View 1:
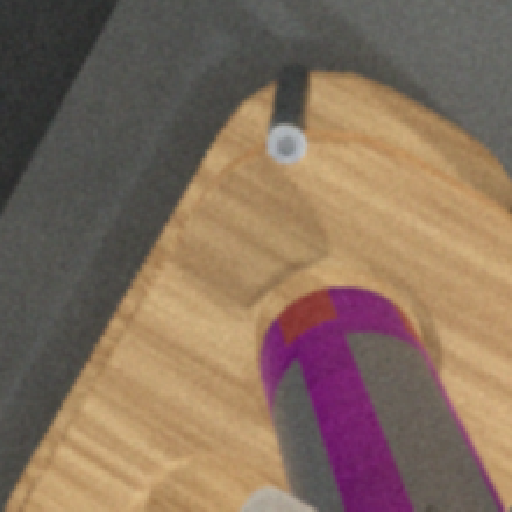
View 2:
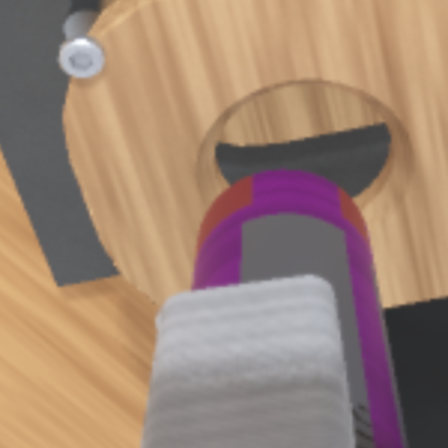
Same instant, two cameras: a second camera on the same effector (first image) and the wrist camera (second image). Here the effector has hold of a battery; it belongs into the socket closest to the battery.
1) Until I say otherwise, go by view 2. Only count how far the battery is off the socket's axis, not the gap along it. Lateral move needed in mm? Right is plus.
3.1 mm

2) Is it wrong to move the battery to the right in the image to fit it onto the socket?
No

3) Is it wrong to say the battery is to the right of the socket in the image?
Yes

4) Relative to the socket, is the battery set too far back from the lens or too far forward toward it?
Too far back from the lens, 2.2 mm.

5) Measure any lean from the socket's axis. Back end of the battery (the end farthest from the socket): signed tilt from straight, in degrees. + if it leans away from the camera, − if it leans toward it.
-13°

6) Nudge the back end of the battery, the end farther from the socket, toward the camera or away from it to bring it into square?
Away from it

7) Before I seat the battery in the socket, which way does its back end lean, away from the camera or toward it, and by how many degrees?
Toward the camera, by 13 degrees.
